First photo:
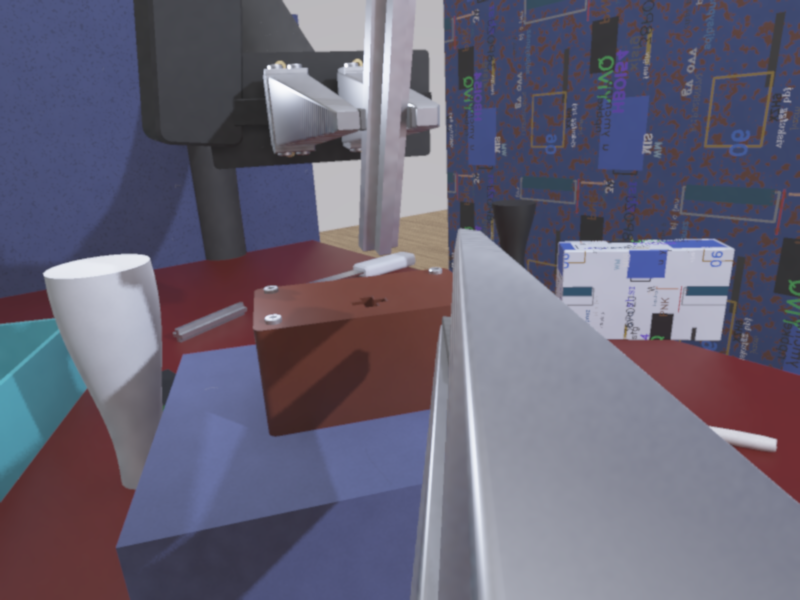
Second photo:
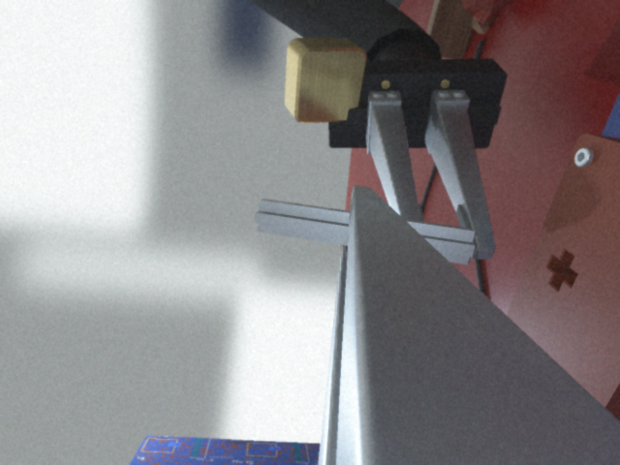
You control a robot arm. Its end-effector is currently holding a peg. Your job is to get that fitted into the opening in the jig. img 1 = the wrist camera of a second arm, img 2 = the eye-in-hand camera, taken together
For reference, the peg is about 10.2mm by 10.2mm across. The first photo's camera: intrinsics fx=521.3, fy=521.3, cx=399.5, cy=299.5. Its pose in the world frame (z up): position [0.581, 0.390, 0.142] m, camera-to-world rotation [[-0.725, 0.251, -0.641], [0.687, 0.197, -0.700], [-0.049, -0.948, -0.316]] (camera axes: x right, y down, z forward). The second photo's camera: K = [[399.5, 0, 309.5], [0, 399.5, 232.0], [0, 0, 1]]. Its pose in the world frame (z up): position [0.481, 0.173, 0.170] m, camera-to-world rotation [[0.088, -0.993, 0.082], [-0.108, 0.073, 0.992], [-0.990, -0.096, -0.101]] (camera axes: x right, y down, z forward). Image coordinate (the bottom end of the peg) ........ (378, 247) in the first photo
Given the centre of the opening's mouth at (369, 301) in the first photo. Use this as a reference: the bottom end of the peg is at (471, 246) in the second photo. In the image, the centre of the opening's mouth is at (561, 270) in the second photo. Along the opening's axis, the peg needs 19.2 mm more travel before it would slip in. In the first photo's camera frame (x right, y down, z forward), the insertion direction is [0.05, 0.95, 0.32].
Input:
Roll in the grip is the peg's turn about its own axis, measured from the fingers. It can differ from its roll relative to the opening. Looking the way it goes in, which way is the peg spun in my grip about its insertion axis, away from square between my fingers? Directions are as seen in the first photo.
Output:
Counterclockwise
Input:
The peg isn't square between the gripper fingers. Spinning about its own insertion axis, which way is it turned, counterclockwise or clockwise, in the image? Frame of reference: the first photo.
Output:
counterclockwise
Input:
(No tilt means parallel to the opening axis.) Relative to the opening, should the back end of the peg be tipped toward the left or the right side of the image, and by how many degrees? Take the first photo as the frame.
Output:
Toward the left side, 6 degrees
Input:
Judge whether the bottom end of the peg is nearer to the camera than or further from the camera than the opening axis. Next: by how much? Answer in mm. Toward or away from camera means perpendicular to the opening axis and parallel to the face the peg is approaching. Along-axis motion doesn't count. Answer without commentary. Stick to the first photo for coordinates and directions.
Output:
nearer, 12.1 mm
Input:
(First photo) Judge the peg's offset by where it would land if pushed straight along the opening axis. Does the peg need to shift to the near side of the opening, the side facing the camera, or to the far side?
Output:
far
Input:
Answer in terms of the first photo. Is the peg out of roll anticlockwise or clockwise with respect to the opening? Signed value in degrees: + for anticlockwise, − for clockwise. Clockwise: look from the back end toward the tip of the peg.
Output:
10
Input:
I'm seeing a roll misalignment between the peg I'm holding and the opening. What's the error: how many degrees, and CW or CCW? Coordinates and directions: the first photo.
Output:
10° CCW
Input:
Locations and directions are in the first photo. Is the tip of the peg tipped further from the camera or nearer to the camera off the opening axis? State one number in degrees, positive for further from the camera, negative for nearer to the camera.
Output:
14
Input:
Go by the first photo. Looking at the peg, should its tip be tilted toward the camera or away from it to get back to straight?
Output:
toward
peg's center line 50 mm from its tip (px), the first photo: (388, 44)
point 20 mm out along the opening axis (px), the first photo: (364, 236)
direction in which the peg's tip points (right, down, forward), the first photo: [-0.07, 0.84, 0.53]
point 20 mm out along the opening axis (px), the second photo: (490, 263)
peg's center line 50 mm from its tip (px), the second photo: (305, 221)
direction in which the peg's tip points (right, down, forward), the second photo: [0.98, 0.15, -0.16]
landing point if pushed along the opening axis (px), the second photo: (532, 252)
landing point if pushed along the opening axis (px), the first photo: (382, 313)
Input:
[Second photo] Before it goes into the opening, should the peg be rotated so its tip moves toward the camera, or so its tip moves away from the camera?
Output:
It should be rotated so its tip moves away from the camera.
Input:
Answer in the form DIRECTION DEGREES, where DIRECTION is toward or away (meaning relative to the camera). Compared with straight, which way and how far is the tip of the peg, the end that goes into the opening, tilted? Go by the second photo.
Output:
toward 15
